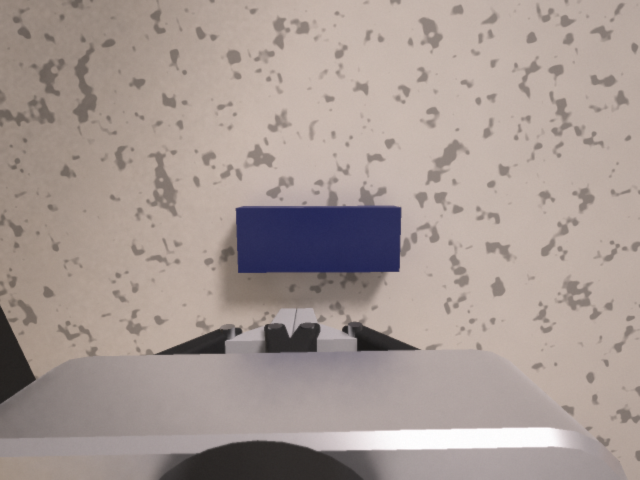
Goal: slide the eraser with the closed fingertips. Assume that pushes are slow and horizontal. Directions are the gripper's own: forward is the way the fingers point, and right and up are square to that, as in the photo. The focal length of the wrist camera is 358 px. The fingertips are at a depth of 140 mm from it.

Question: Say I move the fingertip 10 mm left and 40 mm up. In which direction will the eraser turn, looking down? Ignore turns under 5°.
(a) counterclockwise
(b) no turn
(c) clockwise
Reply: c
